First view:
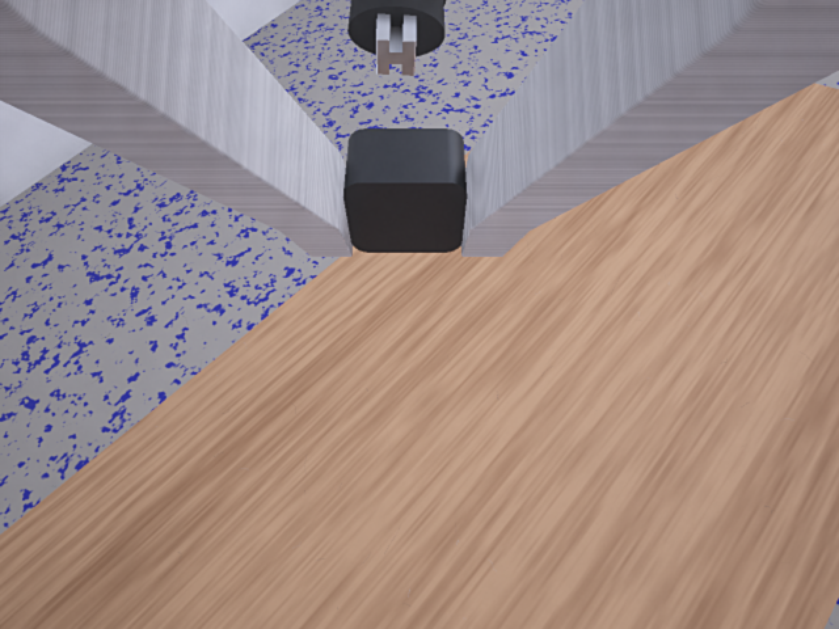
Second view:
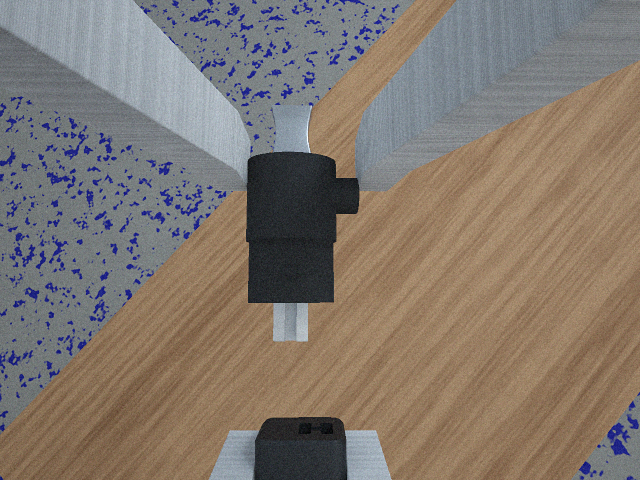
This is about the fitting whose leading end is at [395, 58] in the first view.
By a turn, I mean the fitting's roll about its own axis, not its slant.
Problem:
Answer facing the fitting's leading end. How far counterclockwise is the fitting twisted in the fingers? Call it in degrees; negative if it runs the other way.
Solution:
-2

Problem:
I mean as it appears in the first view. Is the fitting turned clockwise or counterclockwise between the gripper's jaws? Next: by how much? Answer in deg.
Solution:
2° clockwise
